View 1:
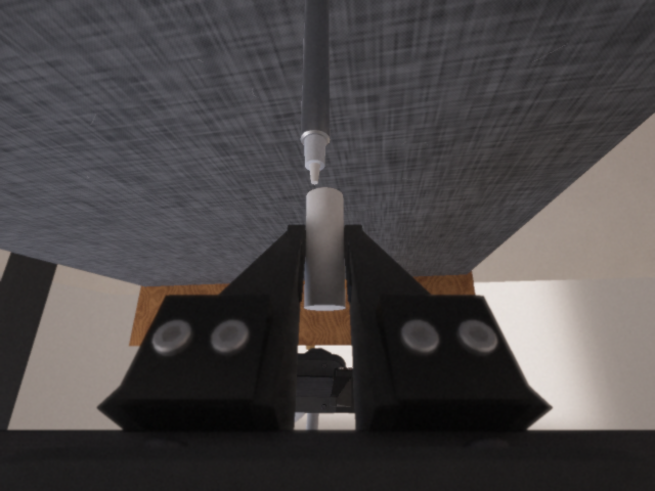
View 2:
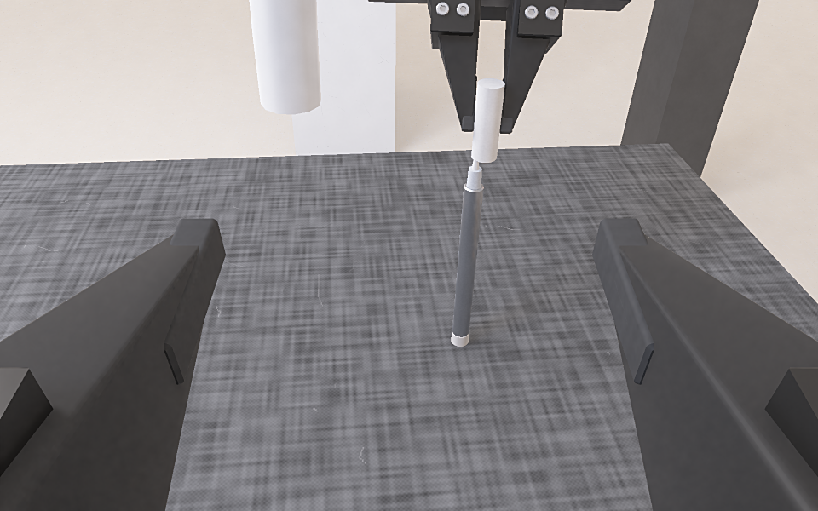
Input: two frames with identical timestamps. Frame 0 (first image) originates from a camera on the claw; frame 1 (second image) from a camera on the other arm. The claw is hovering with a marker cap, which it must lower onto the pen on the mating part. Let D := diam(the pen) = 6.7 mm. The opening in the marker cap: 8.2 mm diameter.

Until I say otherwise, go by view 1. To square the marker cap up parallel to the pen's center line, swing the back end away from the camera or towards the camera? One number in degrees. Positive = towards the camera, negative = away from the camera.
0.0

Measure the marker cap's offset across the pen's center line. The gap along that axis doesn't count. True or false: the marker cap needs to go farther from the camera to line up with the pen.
False

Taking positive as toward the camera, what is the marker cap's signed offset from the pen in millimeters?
-3.9 mm
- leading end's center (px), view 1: (324,195)
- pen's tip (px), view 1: (314,182)
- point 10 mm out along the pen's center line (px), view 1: (314,213)
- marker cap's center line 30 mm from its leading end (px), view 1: (324,294)
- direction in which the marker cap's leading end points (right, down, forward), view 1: [0.00, -0.94, 0.33]
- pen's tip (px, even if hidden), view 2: (476,157)
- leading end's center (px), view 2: (483,157)
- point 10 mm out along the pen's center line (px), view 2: (478,136)
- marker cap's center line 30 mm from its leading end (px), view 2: (490,92)
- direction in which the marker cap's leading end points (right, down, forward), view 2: [-0.02, 0.80, 0.60]
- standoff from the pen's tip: 2.3 mm
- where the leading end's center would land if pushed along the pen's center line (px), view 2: (483,161)
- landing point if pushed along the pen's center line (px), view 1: (324,189)
